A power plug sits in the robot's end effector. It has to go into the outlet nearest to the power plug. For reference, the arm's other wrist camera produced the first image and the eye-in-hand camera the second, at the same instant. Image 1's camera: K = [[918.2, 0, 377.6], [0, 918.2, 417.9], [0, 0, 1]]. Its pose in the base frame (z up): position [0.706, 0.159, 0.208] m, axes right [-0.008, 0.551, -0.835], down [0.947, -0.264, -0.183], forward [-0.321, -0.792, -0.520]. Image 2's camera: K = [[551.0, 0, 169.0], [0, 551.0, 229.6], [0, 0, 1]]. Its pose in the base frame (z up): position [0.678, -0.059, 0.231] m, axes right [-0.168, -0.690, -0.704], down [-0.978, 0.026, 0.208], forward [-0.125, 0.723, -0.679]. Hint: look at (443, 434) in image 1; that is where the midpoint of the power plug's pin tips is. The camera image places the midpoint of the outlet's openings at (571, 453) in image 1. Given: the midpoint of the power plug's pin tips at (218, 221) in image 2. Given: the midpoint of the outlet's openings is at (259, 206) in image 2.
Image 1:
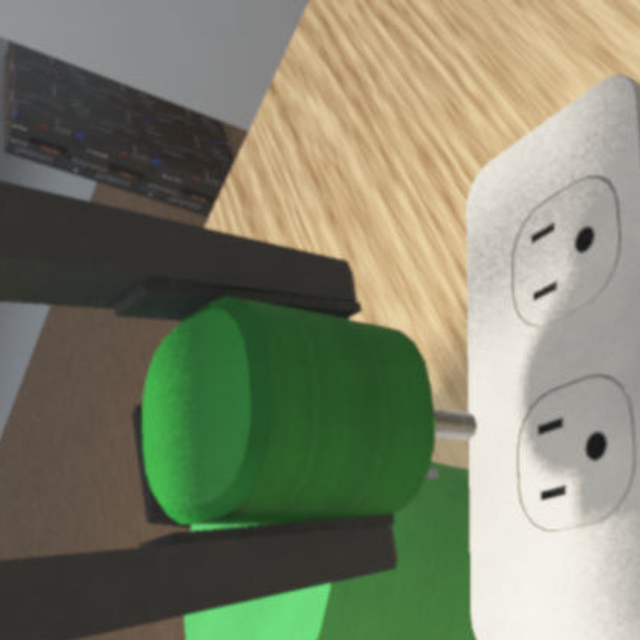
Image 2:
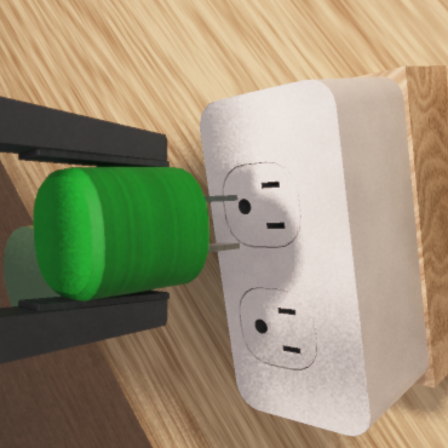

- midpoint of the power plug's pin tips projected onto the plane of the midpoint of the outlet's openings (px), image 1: (553, 458)
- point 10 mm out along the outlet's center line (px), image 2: (239, 211)
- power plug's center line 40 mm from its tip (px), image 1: (241, 415)
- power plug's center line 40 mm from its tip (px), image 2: (91, 232)

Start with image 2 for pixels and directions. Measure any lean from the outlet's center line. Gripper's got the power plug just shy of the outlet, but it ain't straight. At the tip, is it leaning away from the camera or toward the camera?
Toward

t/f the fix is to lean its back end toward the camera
true
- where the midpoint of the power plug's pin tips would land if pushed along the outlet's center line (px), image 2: (271, 205)

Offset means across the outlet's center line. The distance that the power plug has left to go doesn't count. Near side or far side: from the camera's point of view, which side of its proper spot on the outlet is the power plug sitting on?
Near side

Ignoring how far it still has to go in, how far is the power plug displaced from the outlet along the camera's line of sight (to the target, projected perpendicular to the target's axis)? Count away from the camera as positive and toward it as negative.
-4 mm

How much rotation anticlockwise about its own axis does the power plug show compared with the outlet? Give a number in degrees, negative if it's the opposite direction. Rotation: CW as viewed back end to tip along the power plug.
0
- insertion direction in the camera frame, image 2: [0.70, -0.21, 0.68]

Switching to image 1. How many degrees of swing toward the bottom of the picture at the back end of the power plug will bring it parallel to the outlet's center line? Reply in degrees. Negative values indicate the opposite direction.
-5

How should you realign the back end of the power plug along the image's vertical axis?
Tilt it up

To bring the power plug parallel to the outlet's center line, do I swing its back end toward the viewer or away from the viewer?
away

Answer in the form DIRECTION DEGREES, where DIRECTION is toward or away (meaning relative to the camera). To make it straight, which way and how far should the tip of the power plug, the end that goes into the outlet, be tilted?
toward 9
